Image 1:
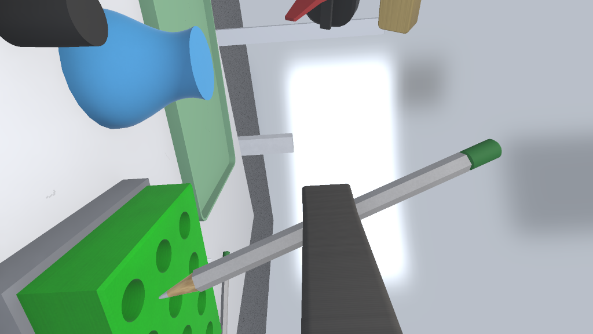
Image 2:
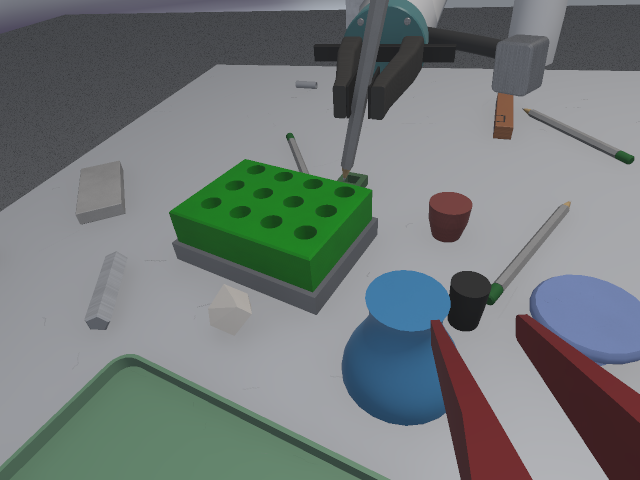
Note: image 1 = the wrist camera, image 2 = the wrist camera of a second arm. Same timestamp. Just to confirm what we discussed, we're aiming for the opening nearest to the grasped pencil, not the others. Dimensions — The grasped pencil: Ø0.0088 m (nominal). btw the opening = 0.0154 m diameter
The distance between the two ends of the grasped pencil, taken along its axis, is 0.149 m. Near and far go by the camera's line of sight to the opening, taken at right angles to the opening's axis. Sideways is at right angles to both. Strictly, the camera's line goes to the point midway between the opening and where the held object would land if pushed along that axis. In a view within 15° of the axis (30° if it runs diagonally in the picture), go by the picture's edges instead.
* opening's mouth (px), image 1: (133, 299)
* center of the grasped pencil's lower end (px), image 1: (159, 298)
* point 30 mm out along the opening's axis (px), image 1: (210, 296)
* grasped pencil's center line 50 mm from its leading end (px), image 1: (278, 244)
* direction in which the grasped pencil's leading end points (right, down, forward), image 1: [-0.92, 0.39, -0.07]
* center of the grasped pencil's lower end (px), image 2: (344, 180)
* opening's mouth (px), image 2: (344, 191)
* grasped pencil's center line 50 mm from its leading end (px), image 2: (354, 127)
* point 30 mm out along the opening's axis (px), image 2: (343, 154)
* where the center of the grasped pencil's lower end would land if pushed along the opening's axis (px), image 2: (344, 192)
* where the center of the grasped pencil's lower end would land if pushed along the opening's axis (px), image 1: (134, 299)

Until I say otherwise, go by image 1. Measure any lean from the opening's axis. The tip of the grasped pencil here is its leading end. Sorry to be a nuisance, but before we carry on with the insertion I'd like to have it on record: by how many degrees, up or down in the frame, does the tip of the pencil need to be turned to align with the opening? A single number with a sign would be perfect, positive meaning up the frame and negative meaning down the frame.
+20°

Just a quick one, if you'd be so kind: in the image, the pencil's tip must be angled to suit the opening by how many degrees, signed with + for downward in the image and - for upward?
-20°
